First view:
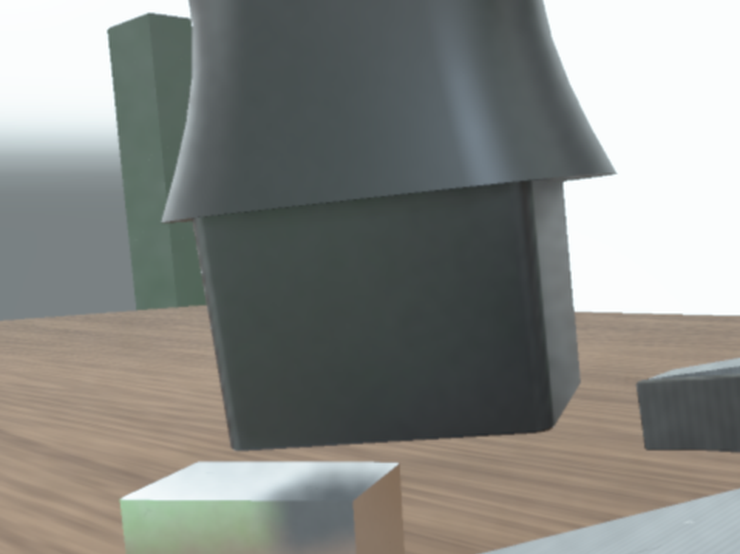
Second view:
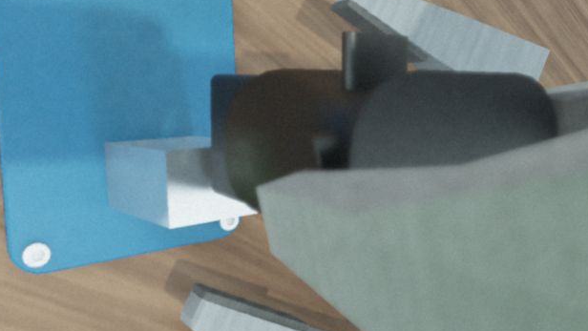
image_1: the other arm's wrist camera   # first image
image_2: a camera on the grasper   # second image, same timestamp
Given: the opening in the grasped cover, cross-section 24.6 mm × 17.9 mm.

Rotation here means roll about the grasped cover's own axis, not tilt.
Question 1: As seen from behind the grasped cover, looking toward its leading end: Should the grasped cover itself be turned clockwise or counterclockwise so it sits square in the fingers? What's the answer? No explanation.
counterclockwise

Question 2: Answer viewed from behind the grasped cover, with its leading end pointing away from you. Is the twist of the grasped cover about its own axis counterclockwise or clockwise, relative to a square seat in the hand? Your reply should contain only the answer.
clockwise

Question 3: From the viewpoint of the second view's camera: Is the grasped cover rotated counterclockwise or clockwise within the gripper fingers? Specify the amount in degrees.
clockwise, 11°

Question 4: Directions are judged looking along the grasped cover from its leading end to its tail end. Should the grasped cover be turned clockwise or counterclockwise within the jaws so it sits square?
clockwise
